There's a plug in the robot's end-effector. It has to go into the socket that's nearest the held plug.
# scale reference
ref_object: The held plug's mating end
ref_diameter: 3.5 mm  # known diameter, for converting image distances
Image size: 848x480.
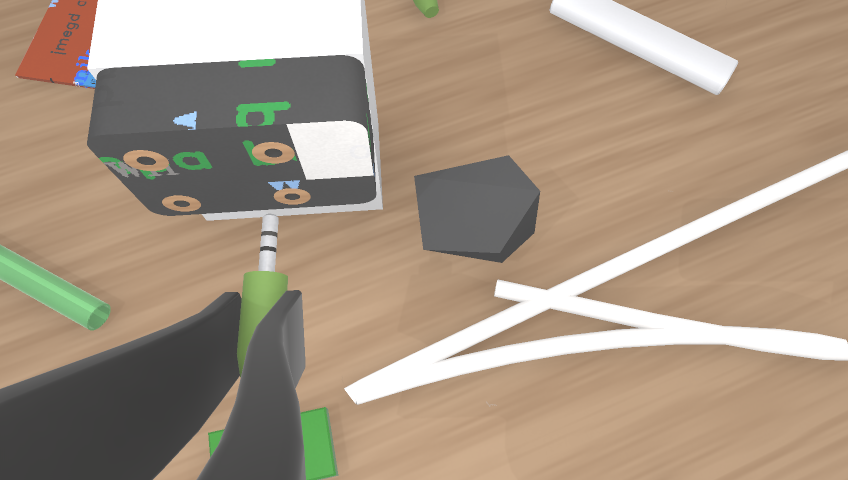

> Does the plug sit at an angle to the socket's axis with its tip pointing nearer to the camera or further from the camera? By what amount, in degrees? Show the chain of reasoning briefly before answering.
If it were straight, the plug would be seen about 65° from end-on
It's seen about 71° from end-on
Its tail end leans 71 - 65 = 6° further from the camera, so its tip points nearer to the camera
Final answer: 6 degrees nearer
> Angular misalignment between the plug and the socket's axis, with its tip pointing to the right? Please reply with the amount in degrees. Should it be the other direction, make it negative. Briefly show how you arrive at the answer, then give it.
Tip at (270, 215)
20 mm back along its center line: (264, 303)
If it were straight, that would be at (269, 301)
The difference has a component of 5.2 px to the left
At about 4.83 px/mm, that's 5.2 / 4.83 = 1.1 mm
Its tail end leans asin(1.1 / 20) = 3° that way, so its tip points to the right
Final answer: 3
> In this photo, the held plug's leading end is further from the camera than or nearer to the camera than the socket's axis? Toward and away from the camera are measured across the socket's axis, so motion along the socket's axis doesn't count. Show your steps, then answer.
Tip at (270, 215), socket at (273, 153)
Gap along the axis ≈ 17.0 mm
Pushed straight in, it lands at (272, 149)
Its miss has a component of 3.2 px nearer to the camera
Scale that way ≈ 2.16 px/mm
Offset = 3.2 / 2.16 = 1.5 mm
Final answer: Nearer
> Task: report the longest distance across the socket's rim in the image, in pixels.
18
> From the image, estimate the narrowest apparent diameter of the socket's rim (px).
9
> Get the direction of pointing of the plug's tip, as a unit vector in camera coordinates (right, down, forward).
[0.00, -0.96, 0.29]
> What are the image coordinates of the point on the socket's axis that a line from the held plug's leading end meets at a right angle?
(272, 218)
